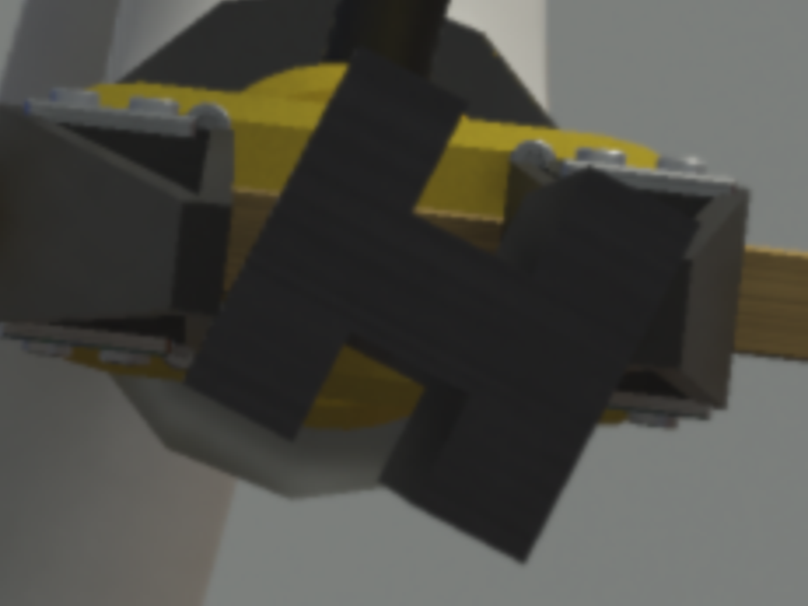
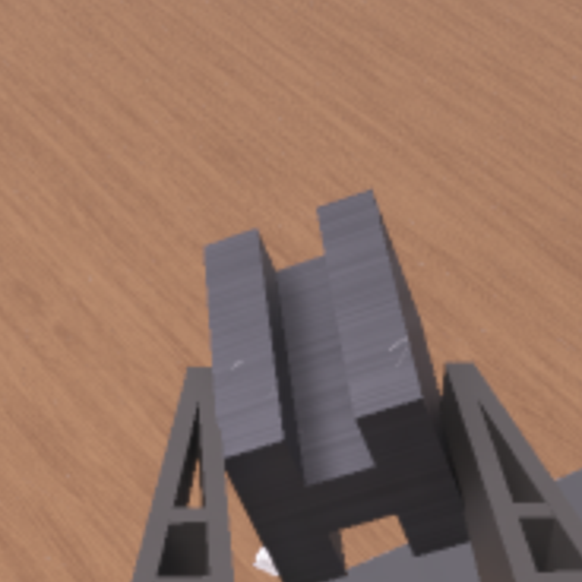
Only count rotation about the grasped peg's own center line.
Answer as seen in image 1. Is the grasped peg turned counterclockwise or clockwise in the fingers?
Clockwise

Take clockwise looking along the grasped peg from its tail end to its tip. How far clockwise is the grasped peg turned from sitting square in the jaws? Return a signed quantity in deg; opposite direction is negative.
-21

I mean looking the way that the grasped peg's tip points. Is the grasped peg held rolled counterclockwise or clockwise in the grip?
Counterclockwise
